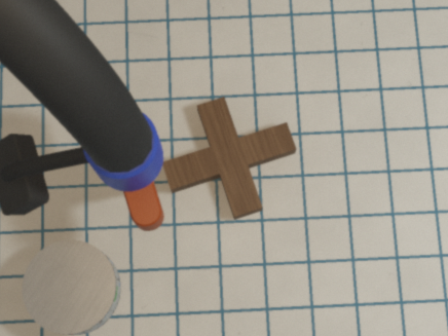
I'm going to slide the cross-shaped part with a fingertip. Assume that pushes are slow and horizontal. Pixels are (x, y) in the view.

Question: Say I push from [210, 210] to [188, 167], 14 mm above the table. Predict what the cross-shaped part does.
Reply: It slides, and turns clockwise by about 20° (seen from above).
